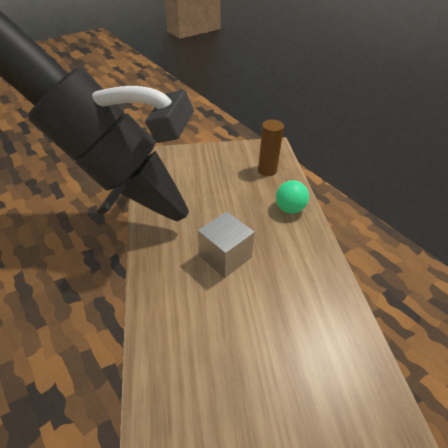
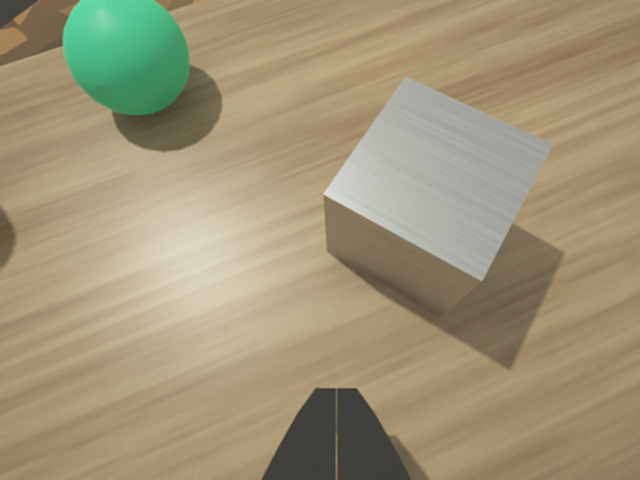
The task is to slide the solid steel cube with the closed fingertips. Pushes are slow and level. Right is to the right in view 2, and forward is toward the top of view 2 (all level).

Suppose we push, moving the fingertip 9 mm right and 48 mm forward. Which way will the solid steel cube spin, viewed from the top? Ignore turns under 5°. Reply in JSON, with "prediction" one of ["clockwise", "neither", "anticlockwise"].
{"prediction": "clockwise"}

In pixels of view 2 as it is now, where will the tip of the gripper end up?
(367, 226)

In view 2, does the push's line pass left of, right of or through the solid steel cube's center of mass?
Left of it
